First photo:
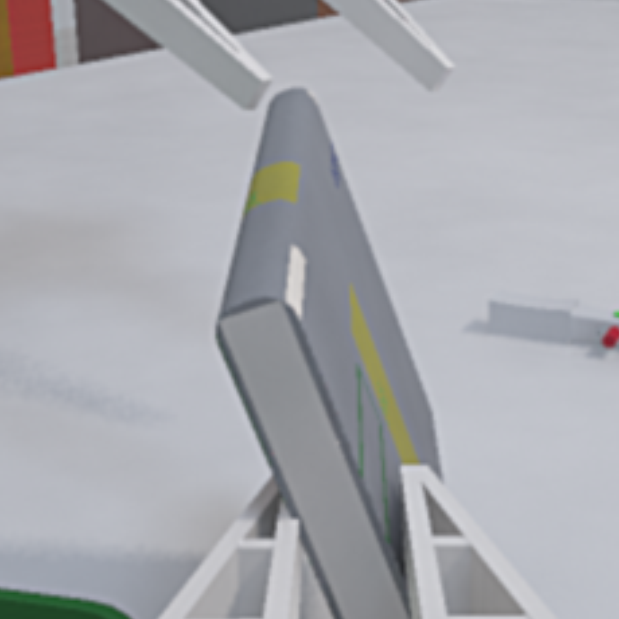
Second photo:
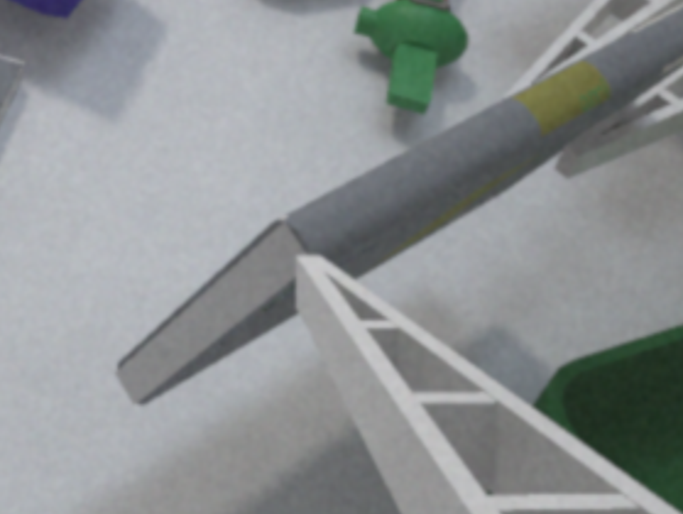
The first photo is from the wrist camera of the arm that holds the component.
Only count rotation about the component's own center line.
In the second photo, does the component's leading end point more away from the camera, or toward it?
toward
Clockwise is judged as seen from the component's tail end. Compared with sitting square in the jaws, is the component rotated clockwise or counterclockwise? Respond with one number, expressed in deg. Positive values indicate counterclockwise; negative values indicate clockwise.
18.7
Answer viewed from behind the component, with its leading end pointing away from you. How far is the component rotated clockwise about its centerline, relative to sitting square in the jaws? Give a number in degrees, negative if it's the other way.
-18.7
